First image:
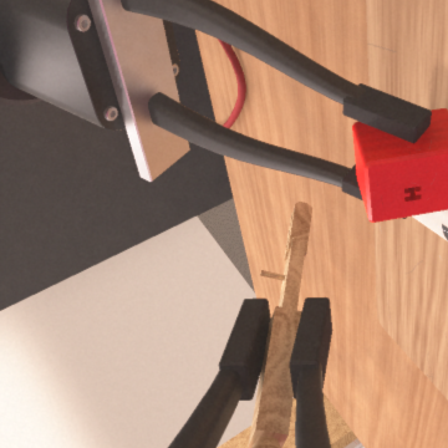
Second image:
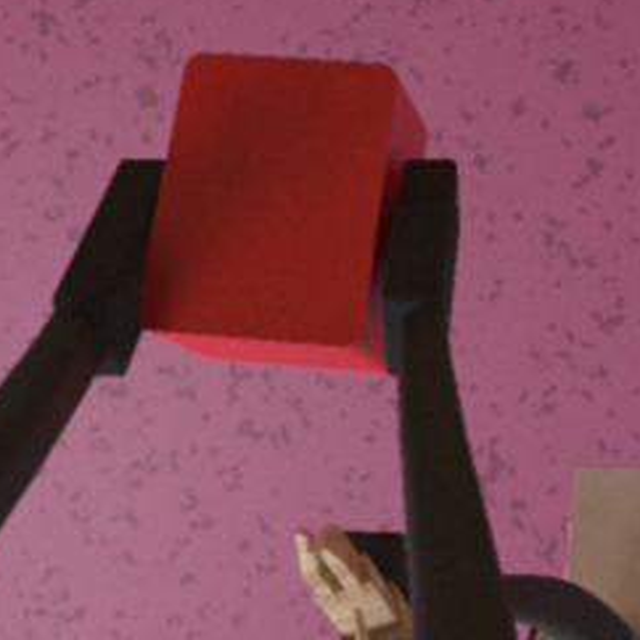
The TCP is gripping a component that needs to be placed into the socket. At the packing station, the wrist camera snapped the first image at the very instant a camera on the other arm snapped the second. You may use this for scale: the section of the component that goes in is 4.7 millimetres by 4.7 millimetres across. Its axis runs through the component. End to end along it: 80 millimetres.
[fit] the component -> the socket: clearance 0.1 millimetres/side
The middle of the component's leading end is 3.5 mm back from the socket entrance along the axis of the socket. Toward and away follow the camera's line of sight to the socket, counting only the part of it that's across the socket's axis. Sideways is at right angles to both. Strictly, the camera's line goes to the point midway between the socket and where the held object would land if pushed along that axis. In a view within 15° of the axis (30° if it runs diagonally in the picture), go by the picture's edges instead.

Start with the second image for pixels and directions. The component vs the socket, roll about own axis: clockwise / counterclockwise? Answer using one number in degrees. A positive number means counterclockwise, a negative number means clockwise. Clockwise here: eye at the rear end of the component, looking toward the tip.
-21

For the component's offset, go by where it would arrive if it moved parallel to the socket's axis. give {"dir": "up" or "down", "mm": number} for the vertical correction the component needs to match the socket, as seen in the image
{"dir": "up", "mm": 27.1}

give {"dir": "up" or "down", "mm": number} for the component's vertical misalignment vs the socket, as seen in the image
{"dir": "down", "mm": 27.1}

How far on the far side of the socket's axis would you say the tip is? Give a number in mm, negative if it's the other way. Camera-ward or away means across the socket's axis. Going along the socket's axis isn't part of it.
-15.9

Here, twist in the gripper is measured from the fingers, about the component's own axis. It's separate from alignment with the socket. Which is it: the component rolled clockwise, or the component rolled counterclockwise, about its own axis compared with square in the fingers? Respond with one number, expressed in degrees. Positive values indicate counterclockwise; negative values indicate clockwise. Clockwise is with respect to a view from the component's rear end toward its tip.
-21
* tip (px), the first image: (302, 204)
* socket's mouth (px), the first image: (413, 194)
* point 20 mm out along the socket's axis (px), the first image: (430, 242)
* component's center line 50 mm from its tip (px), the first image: (279, 365)
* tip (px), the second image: (315, 543)
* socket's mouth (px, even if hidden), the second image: (298, 248)
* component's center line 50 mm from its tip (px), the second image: (382, 632)
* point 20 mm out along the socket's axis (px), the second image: (338, 282)
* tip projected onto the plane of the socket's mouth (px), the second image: (307, 542)
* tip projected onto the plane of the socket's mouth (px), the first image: (301, 196)

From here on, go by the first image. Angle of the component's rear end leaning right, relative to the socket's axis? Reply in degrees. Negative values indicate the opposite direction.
-13
